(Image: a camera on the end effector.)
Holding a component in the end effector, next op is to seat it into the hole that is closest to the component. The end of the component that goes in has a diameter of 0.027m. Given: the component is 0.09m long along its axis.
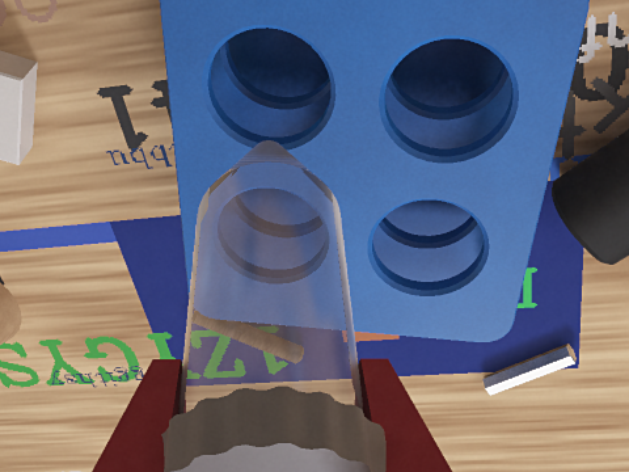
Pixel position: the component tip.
(268, 154)
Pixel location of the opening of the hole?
(268, 91)
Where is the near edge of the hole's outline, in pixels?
(285, 33)
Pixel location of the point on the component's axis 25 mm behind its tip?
(269, 226)
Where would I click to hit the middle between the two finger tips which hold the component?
(270, 383)
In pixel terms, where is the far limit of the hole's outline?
(252, 143)
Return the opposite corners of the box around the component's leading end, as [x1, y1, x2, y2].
[252, 140, 284, 168]
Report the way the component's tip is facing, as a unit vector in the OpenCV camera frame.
[-0.03, -0.68, 0.73]
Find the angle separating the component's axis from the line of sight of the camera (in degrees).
32
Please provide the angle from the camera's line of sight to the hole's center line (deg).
27
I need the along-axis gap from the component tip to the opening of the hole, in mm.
26
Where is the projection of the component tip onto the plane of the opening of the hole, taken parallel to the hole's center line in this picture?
(284, 98)
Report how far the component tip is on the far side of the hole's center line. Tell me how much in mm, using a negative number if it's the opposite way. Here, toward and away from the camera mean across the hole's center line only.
0
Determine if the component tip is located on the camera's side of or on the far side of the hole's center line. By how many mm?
0 mm
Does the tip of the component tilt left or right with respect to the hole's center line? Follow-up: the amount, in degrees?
9° left
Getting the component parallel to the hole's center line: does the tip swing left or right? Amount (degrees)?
9° right
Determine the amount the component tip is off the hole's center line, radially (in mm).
4
